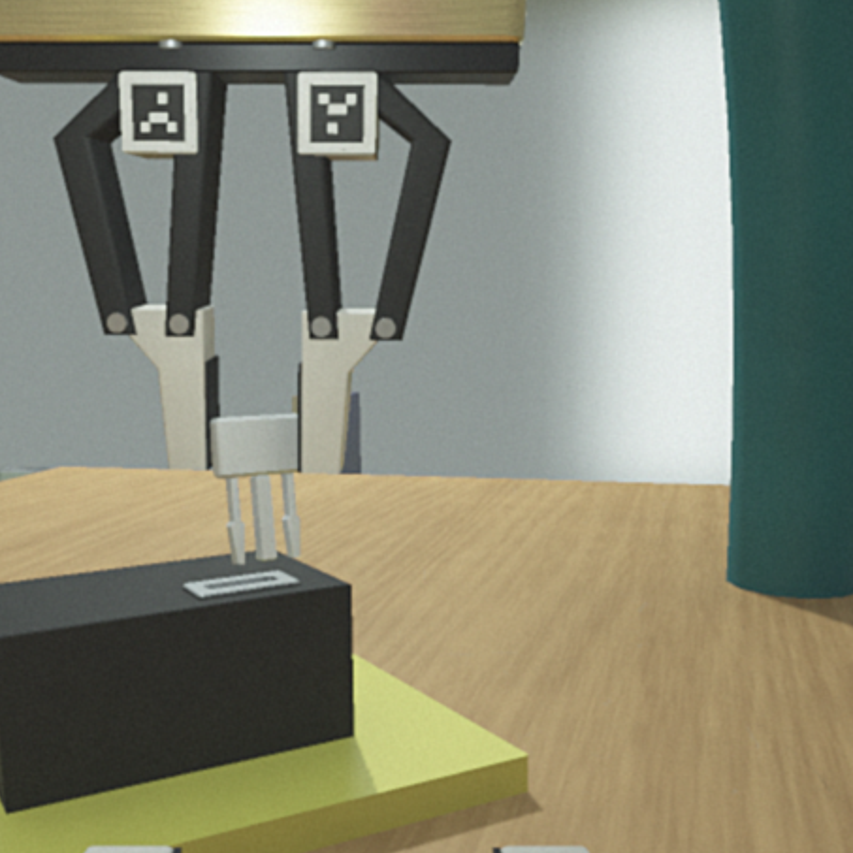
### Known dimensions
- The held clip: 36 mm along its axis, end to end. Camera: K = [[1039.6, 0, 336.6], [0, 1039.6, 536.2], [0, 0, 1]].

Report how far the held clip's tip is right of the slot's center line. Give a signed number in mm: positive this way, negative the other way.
6.9

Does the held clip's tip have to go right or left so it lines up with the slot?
left

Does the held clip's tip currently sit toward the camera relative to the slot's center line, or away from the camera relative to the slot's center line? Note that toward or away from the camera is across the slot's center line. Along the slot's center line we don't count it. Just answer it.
toward

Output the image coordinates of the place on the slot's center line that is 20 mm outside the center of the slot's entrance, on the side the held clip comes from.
[238, 509]

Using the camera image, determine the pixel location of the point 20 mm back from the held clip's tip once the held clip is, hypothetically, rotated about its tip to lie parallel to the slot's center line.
[263, 481]

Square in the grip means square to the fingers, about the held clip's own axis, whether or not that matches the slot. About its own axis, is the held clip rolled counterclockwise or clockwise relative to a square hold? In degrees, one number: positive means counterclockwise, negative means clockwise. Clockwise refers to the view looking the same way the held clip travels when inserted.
31

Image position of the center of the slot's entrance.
[241, 582]

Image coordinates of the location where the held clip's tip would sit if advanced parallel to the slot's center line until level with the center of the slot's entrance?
[268, 595]

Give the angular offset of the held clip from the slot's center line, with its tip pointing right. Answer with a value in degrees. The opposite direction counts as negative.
3

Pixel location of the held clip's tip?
[266, 559]

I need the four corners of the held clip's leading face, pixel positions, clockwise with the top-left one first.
[232, 563], [293, 555], [300, 556], [238, 564]

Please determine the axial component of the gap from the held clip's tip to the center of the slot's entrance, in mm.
9.4 mm

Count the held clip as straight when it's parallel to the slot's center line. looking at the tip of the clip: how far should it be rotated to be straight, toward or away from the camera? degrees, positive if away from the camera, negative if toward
+8°

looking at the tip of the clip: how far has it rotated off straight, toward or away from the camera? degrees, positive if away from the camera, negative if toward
-8°

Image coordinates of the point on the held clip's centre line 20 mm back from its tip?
[260, 481]
